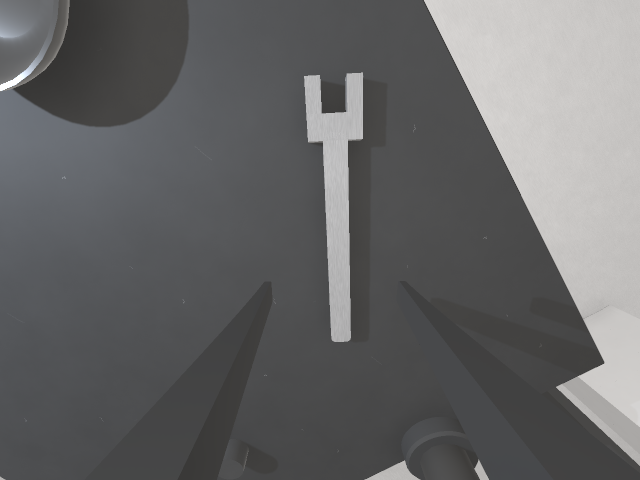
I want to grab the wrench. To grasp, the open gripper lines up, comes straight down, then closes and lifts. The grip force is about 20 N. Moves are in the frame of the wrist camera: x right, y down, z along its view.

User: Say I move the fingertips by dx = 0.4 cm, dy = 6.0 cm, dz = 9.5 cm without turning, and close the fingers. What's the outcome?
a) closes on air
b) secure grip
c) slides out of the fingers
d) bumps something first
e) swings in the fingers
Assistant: e
